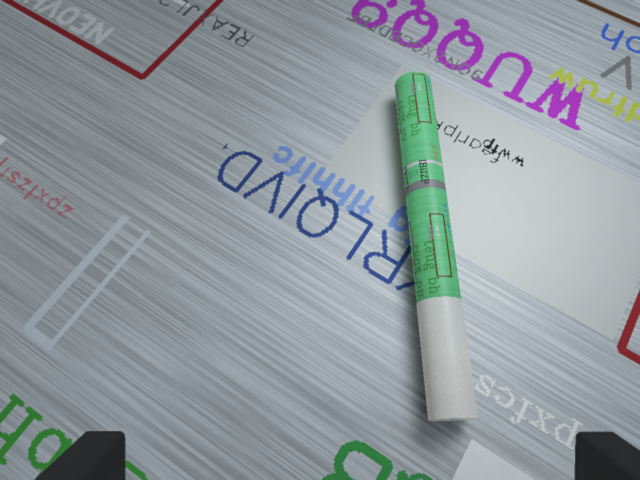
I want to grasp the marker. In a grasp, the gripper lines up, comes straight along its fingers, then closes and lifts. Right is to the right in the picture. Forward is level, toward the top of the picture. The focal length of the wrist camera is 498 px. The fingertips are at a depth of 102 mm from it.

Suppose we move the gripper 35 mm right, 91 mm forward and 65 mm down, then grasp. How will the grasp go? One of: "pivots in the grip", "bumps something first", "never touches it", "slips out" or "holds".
holds
